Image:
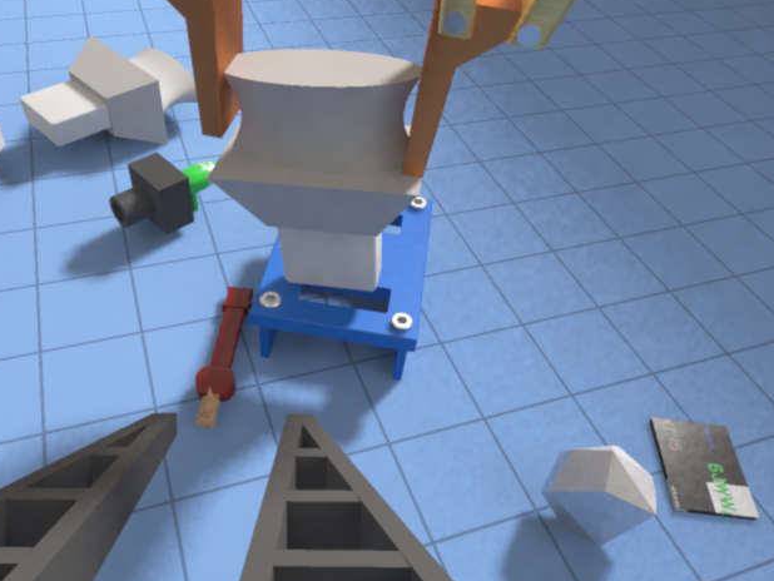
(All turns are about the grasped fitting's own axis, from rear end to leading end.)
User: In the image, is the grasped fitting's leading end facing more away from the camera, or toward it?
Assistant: away
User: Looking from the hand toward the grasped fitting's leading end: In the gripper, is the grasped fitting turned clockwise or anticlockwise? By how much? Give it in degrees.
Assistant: 0°
